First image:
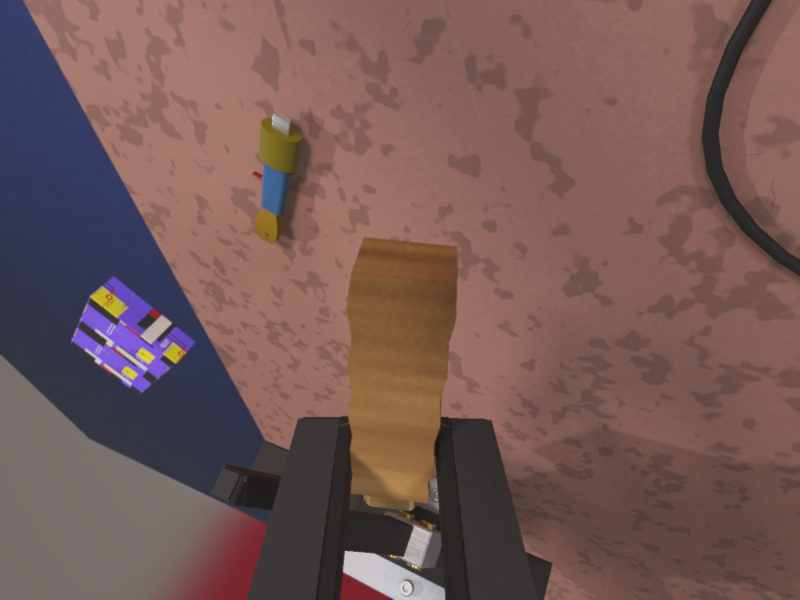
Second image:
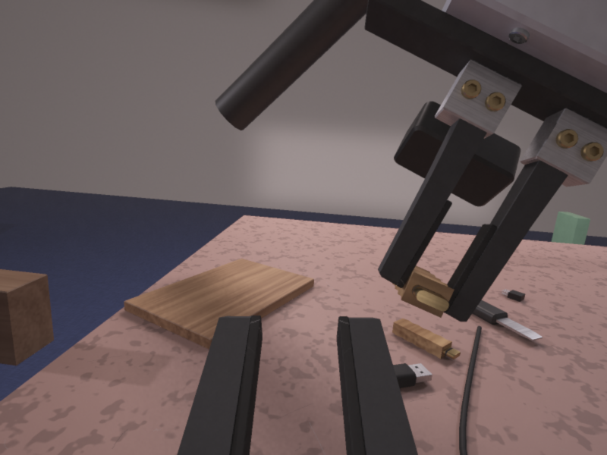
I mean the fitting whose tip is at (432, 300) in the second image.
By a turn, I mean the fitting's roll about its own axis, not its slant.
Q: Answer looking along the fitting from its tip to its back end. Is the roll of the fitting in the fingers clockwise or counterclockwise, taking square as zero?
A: counterclockwise
